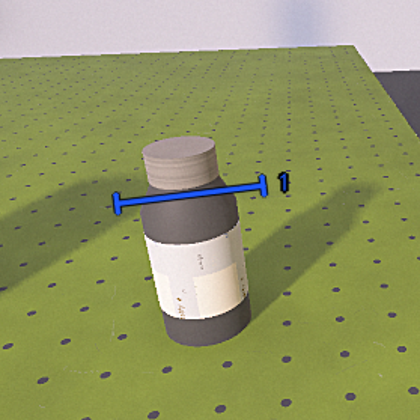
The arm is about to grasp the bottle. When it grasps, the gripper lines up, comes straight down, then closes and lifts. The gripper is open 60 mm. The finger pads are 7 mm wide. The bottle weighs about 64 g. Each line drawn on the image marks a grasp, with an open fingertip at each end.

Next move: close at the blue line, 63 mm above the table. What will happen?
It's held firmly, and lifts cleanly.
